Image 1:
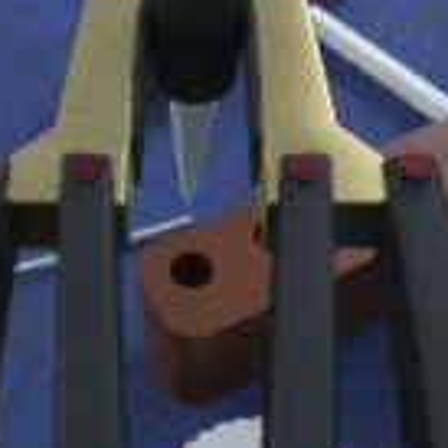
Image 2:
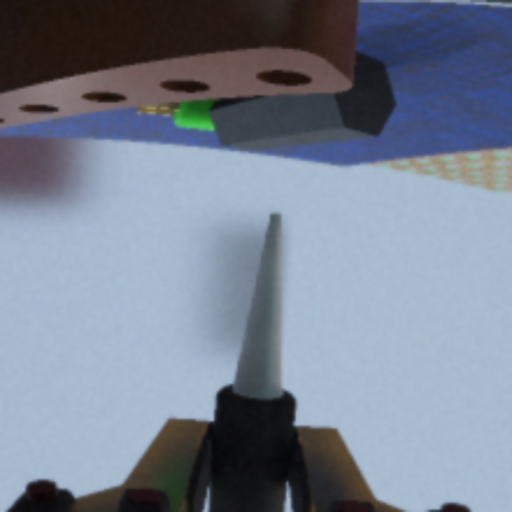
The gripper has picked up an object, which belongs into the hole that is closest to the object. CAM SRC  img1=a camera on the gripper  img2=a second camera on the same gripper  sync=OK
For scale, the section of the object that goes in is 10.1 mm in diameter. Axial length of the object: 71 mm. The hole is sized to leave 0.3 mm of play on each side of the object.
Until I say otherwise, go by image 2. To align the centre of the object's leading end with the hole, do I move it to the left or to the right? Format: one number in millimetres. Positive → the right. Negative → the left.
-0.6
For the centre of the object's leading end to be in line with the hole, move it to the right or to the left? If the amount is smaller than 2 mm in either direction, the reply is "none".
none
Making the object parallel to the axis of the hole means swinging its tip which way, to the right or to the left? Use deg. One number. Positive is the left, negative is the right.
2.0
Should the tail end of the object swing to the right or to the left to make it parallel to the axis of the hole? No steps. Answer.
Right
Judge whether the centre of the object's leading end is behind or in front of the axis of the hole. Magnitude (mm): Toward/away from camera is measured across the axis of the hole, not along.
0.6 mm behind
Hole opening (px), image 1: (191, 269)
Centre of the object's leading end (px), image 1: (188, 197)
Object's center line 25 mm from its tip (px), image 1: (191, 116)
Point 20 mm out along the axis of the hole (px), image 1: (191, 219)
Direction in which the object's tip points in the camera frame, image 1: [-0.03, 0.77, 0.63]
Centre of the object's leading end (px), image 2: (276, 213)
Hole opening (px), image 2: (284, 78)
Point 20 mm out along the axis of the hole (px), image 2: (275, 177)
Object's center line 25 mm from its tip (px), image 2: (262, 341)
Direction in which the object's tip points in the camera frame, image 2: [0.11, -0.96, -0.24]
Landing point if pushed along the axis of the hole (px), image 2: (287, 79)
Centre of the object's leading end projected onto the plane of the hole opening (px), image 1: (189, 267)
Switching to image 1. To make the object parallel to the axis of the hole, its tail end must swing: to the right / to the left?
Left
